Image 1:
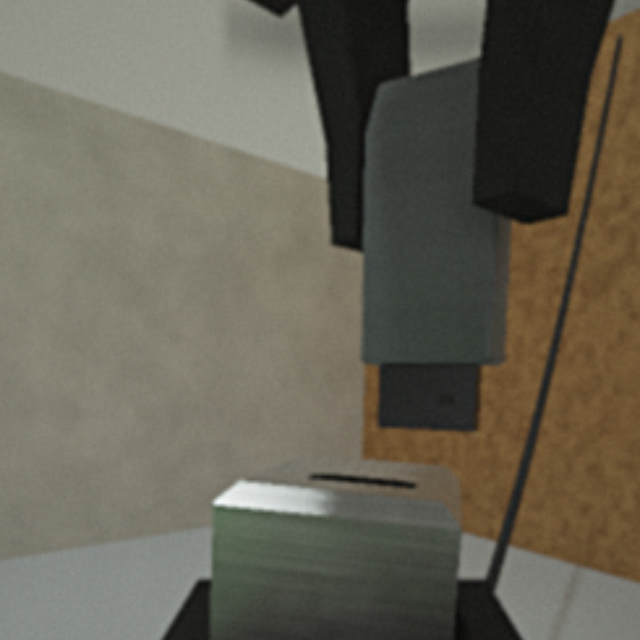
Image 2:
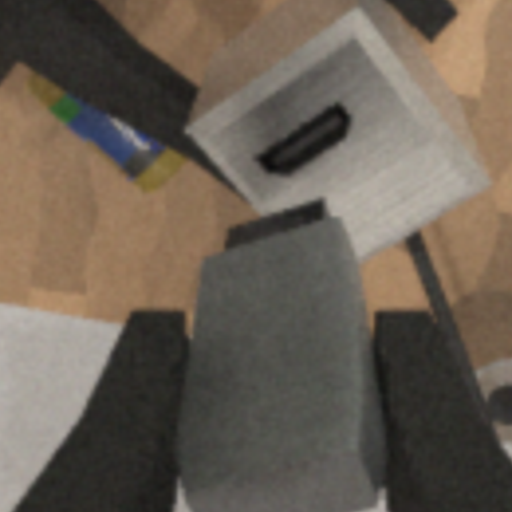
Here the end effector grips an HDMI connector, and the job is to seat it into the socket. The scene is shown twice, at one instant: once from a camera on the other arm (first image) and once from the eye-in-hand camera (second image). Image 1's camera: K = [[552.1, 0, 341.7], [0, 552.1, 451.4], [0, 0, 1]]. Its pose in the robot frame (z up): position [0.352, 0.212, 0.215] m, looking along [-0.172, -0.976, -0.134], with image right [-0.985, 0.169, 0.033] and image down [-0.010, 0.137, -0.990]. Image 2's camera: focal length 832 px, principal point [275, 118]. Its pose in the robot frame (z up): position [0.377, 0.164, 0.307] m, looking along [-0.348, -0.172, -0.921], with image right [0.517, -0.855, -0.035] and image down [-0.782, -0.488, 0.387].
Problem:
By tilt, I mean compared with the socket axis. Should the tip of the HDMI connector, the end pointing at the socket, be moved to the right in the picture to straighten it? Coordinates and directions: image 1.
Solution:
No
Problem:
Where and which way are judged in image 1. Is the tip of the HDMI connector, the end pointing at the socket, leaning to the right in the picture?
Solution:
Yes
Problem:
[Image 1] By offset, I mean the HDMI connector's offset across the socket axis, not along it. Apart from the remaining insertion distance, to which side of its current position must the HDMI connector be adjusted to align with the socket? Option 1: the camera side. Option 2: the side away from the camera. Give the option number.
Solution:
1
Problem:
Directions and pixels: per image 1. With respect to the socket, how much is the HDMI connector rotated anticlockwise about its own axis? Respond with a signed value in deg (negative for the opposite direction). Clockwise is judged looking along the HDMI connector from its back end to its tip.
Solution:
-17
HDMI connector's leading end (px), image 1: [429, 429]
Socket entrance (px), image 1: [362, 480]
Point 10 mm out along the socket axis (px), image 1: [367, 407]
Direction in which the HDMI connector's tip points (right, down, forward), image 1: [-0.02, 0.99, 0.10]
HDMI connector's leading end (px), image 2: [280, 225]
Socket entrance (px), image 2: [307, 142]
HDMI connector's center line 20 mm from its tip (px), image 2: [280, 315]
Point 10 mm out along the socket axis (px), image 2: [305, 176]
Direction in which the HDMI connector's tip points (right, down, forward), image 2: [0.00, -0.40, 0.92]
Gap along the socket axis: 7 mm
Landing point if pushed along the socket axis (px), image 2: [282, 199]
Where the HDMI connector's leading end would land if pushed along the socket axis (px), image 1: [425, 479]
